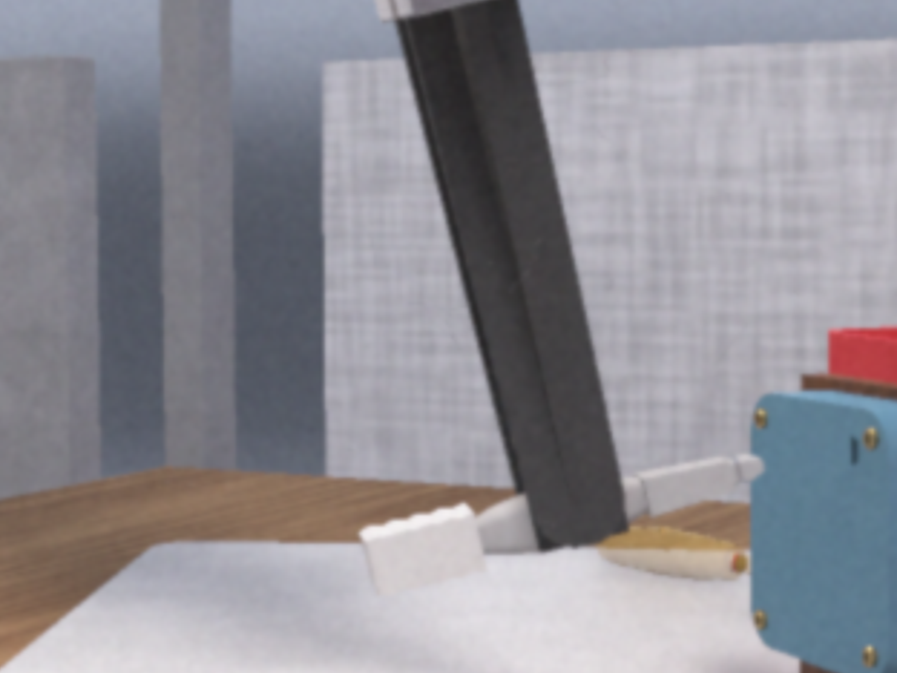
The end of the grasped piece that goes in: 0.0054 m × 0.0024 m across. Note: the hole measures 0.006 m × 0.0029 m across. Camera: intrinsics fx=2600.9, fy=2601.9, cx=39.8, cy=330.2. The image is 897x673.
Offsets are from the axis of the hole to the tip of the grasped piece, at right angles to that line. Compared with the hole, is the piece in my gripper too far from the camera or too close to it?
It's too far from the camera.
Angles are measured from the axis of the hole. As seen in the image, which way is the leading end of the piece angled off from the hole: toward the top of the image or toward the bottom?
top
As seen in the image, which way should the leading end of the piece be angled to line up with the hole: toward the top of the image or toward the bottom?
bottom
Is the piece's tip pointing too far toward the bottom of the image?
No
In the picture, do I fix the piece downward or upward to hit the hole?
Fix it upward in the picture.
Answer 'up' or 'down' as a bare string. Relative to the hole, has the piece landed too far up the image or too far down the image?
down
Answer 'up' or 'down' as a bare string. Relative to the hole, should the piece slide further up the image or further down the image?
up
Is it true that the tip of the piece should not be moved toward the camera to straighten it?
Yes
